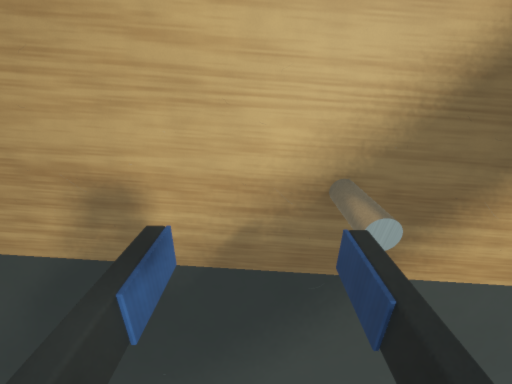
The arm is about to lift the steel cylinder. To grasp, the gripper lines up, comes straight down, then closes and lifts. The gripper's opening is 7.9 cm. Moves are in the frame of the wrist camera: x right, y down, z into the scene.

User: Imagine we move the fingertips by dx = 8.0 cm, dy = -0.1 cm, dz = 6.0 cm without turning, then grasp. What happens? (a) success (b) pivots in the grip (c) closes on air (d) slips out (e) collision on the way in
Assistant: a

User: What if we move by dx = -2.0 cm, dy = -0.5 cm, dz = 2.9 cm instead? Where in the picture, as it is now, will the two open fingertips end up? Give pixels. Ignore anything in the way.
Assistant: (159, 226) and (288, 229)
